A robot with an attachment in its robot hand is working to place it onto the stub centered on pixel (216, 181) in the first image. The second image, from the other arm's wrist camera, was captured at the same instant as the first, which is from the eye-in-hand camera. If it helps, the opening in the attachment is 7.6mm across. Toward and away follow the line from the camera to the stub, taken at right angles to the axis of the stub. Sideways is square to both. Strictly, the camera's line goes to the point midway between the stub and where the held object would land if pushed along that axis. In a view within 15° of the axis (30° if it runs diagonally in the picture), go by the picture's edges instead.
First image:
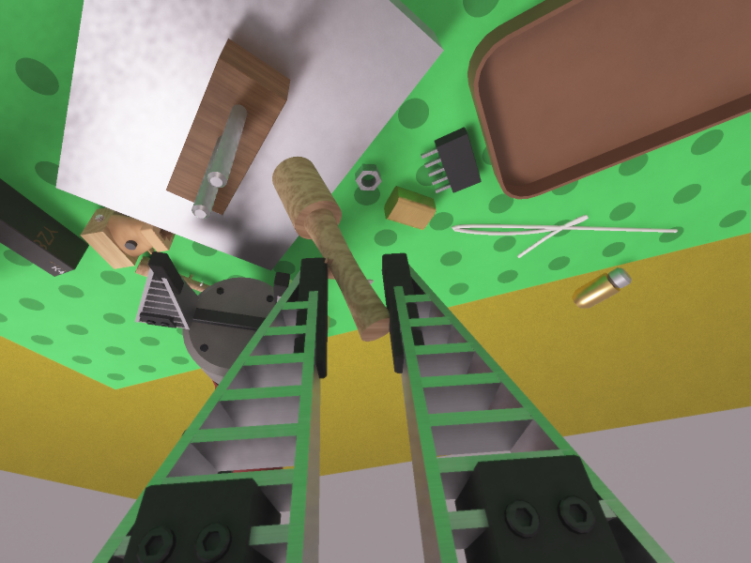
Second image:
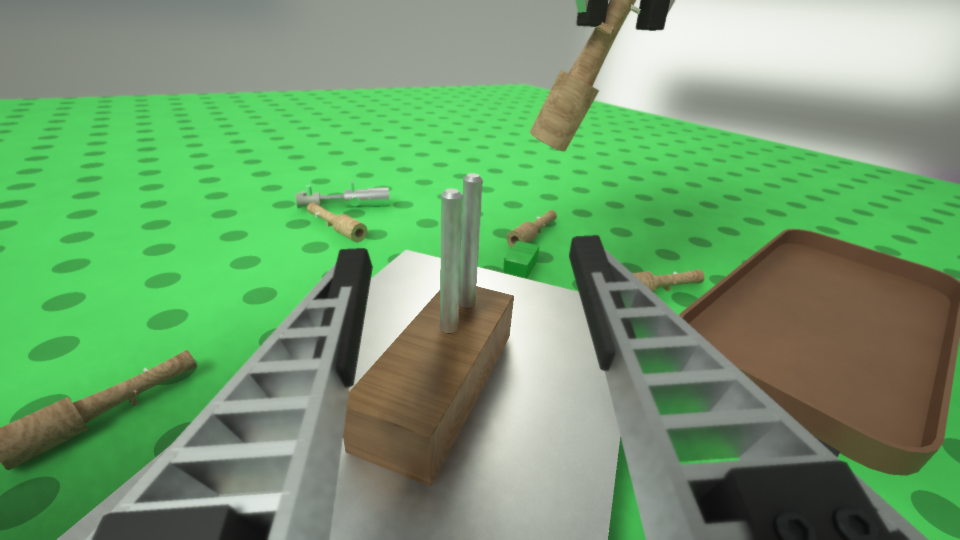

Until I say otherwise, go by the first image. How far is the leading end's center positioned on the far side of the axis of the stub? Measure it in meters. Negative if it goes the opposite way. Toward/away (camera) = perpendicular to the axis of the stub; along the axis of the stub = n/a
-0.0190
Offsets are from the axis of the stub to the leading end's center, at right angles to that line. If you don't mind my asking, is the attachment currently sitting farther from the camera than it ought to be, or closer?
closer
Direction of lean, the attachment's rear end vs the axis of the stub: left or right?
right
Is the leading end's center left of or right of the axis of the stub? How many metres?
right, 0.0253 m
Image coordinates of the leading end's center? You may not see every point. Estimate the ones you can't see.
(294, 175)
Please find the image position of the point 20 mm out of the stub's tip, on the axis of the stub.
(205, 216)
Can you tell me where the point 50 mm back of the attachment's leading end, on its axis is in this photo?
(352, 282)
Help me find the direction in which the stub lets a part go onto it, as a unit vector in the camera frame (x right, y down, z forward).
[-0.06, -0.76, 0.64]
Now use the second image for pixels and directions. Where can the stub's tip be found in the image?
(473, 175)
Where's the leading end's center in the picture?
(547, 141)
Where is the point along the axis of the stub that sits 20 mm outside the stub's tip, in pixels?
(476, 117)
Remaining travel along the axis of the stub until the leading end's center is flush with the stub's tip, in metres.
0.0096 m
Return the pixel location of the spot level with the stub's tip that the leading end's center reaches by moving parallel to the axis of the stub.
(544, 166)
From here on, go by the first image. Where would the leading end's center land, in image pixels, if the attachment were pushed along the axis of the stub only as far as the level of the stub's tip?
(295, 160)
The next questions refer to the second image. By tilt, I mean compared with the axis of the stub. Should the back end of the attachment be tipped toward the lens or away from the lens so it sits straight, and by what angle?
Toward the lens, 3°
